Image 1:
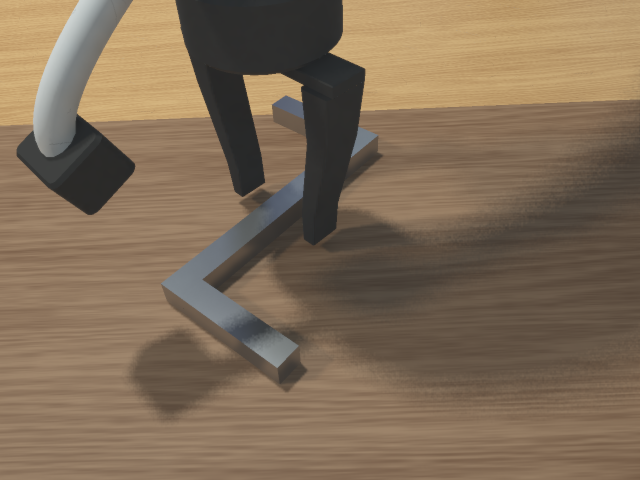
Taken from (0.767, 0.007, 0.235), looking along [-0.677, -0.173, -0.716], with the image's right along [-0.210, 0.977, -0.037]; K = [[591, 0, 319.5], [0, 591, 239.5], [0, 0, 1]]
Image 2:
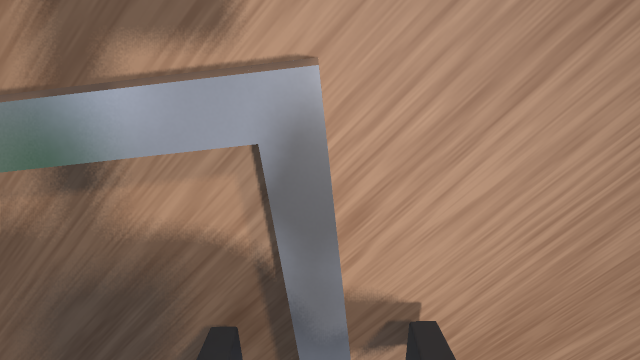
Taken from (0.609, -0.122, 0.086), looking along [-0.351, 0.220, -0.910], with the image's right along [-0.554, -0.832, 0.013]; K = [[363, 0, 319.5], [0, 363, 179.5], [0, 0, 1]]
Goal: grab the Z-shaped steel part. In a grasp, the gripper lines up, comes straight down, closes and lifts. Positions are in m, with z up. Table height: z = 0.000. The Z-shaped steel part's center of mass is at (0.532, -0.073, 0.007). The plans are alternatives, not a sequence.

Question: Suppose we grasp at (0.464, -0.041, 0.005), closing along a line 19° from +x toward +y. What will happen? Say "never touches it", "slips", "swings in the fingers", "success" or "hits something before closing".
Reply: slips

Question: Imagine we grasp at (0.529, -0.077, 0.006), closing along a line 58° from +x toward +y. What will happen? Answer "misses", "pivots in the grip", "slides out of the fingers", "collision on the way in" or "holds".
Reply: holds

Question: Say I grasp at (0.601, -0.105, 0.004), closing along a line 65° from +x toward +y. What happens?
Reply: A finger hits the Z-shaped steel part on the way in.

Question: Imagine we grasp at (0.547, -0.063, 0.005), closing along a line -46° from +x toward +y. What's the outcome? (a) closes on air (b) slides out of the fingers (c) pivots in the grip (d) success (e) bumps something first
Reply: e

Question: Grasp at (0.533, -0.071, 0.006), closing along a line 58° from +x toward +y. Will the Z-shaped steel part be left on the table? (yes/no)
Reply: no

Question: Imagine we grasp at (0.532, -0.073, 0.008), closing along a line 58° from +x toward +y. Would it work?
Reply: Yes.

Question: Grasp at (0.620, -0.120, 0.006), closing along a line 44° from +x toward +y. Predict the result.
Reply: The fingers miss it, and close on air.

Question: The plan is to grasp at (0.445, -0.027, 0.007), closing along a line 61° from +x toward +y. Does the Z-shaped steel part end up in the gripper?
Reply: No

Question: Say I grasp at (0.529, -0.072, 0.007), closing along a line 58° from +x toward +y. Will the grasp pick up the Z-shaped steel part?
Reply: Yes

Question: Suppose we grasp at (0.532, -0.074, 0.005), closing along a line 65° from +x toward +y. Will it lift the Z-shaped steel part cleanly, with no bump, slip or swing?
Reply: Yes.

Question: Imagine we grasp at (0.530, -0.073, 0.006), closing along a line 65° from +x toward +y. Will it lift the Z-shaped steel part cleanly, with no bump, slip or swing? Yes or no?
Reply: Yes
